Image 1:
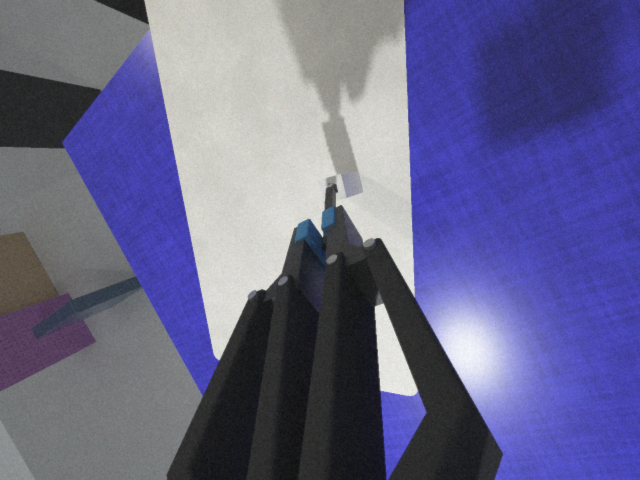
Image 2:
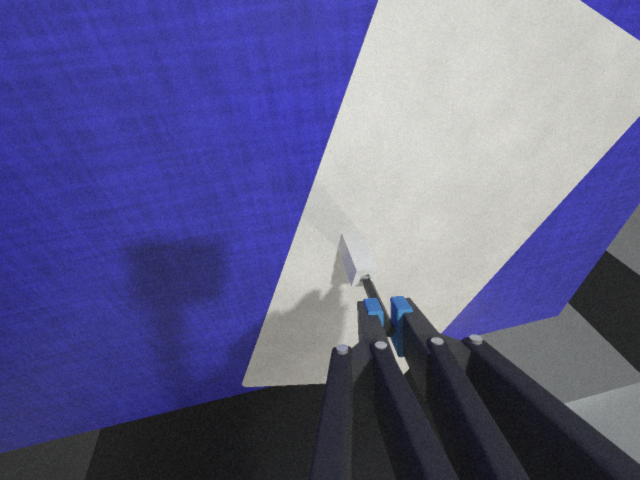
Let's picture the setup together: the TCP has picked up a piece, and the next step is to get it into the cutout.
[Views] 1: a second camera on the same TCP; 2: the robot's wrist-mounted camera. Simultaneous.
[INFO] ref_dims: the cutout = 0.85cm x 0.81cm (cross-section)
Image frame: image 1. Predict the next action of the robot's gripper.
Swing the piece's back end 24° toward the top of the picture and 15° away from the viewer, pivoting on its leading end. Roll it 11° clockwise, as seen from its back end. Shift the piece 0.9 mm toward the top of the picture. Then slide it straight in.
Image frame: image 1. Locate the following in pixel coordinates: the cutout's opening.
(332, 189)
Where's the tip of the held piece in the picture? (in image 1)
(330, 191)
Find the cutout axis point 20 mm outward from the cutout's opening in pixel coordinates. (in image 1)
(320, 191)
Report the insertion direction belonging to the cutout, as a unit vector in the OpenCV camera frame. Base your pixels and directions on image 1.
[0.38, -0.23, 0.90]
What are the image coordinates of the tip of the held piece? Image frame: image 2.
(367, 282)
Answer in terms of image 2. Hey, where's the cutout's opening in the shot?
(365, 278)
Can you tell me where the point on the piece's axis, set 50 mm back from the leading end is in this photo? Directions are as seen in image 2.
(382, 317)
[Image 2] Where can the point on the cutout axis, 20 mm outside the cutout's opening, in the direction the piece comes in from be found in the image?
(374, 300)
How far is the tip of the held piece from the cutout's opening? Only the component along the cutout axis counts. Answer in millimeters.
4.6 mm
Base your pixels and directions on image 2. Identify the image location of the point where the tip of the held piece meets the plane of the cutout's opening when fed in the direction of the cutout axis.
(365, 277)
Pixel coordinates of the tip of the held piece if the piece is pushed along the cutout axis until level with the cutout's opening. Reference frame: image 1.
(332, 190)
